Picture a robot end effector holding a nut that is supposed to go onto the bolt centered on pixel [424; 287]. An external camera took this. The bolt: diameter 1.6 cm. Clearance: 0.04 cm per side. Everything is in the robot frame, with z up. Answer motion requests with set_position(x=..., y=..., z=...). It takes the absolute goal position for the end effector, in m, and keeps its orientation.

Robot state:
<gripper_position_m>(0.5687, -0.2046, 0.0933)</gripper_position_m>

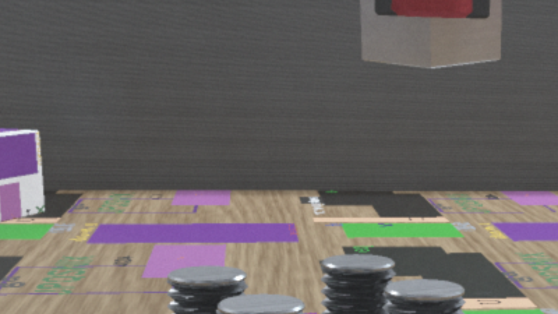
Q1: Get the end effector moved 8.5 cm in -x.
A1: set_position(x=0.4837, y=-0.2046, z=0.0933)
